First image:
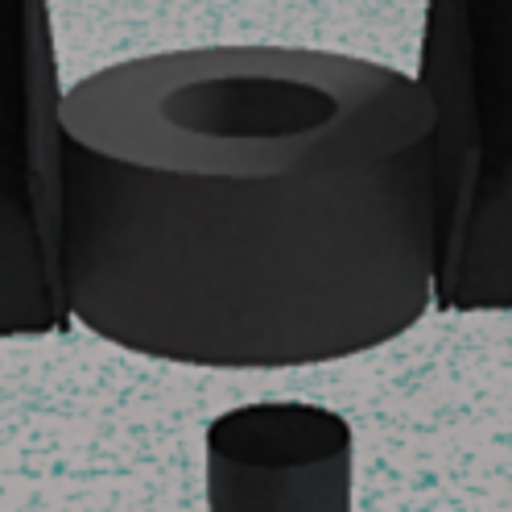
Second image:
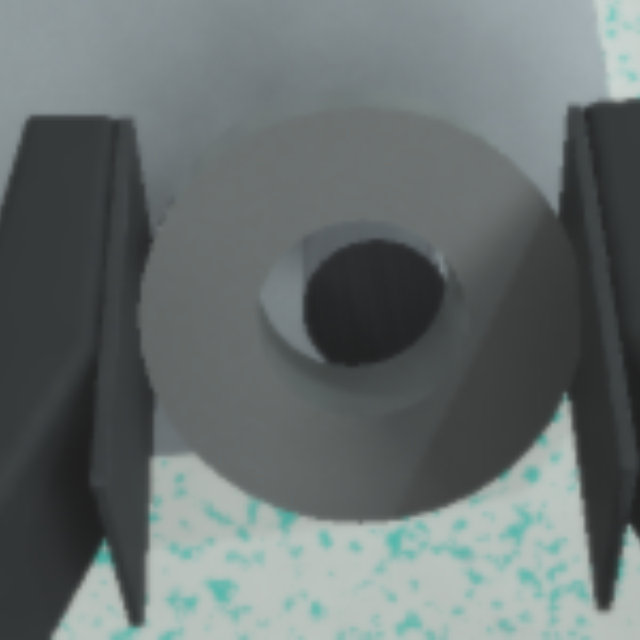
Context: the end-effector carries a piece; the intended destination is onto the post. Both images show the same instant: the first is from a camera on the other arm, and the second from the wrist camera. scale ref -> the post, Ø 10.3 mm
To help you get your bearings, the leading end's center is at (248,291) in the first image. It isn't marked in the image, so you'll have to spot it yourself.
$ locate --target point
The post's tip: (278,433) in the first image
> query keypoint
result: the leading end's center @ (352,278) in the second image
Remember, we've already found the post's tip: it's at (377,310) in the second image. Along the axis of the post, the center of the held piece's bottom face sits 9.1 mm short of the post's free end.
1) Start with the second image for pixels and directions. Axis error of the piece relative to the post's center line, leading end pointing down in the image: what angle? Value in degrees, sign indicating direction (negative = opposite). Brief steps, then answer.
Leading end at (352,278)
10 mm back along its center line: (359,308)
If it were straight, that would be at (356,307)
The difference has a component of 0.8 px down in the image
At about 15.9 px/mm, that's 0.8 / 15.9 = 0.1 mm
Its rear end leans asin(0.1 / 10) = 1° that way, so its leading end points up in the image
Answer: -1
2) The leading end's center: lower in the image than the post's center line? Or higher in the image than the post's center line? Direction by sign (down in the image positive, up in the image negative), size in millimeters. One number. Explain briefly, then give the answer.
Leading end at (352,278), post at (377,310)
Gap along the axis ≈ 9.1 mm
Pushed straight on, it lands at (349,255)
Its miss has a component of 54.8 px up in the image
Scale that way ≈ 13.7 px/mm
Offset = 54.8 / 13.7 = 4.0 mm
Answer: -4.0
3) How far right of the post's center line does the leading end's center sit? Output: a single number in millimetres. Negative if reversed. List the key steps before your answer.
Leading end at (352,278), post at (377,310)
Gap along the axis ≈ 9.1 mm
Pushed straight on, it lands at (349,255)
Its miss has a component of 27.9 px left
Scale that way ≈ 14.55 px/mm
Offset = 27.9 / 14.55 = 1.9 mm
Answer: -1.9
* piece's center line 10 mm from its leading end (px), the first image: (248,154)
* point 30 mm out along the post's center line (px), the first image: (272,13)
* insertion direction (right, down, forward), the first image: [0.02, 0.87, 0.49]
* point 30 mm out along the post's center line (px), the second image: (397,415)
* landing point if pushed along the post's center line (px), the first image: (250,409)
